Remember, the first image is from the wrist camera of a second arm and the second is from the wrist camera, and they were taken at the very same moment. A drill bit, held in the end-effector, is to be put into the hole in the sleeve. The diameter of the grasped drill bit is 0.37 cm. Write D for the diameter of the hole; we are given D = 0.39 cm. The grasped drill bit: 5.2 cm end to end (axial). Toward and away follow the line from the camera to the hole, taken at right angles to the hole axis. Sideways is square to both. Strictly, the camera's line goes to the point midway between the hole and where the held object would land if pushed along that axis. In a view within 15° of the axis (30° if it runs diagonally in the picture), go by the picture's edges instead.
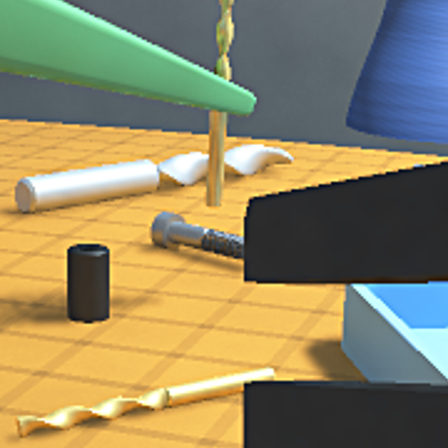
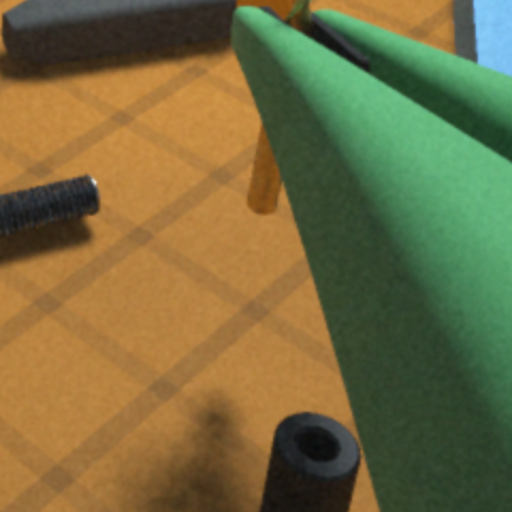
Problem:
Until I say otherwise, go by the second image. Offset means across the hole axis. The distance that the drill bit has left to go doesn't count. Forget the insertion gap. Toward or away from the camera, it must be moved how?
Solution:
Toward the camera

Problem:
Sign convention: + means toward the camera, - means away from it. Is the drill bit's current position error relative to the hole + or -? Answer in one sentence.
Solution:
The error is -.

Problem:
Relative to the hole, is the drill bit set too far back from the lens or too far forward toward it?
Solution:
Too far back from the lens, 28 mm.

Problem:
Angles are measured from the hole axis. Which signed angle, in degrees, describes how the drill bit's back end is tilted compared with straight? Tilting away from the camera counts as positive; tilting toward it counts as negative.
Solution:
+2°

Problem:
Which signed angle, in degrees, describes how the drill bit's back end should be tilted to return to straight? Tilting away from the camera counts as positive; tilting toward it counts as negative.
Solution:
-2°

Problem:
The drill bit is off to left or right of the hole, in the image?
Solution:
Left

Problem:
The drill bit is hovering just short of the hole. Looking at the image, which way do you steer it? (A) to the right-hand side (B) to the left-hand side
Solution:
A

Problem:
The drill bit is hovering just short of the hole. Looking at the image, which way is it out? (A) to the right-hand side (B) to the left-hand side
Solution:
B
